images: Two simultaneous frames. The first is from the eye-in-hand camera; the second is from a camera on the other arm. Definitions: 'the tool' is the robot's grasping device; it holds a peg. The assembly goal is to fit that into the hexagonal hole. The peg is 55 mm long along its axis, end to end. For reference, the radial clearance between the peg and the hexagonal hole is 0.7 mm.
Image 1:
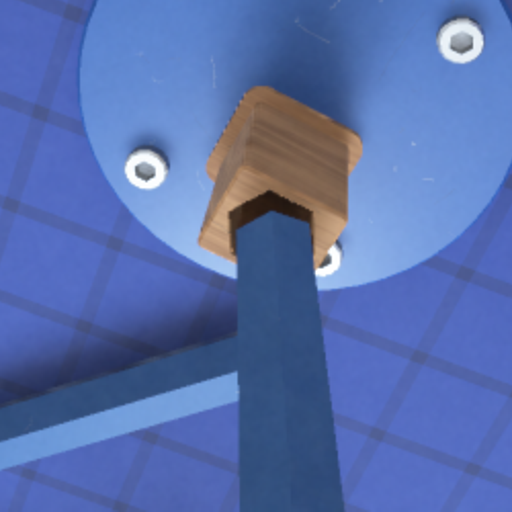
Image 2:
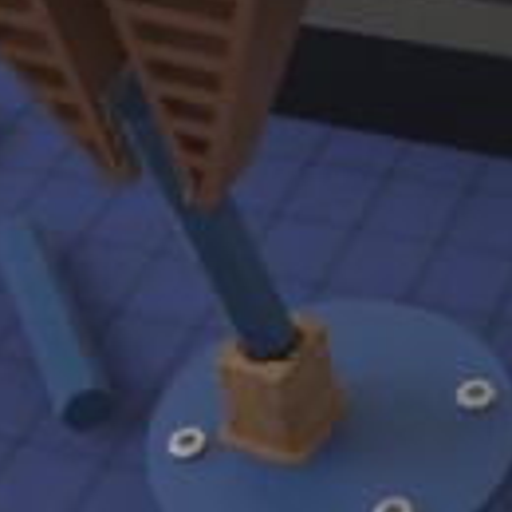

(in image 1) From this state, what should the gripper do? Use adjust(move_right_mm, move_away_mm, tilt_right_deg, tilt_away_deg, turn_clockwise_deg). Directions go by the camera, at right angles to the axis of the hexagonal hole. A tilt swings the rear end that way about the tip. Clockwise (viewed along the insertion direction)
adjust(-0.4, -0.2, -10, -8, 0)
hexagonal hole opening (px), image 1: (271, 233)
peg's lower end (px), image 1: (273, 240)
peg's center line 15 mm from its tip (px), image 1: (281, 349)
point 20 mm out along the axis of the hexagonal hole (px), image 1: (251, 357)
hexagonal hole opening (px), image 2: (269, 339)
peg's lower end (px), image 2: (267, 336)
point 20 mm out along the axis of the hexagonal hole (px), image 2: (251, 246)
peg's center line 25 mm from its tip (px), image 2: (216, 237)
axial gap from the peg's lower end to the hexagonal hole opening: 1.1 mm
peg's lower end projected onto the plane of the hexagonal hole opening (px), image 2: (268, 341)
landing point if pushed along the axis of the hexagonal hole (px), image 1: (274, 234)
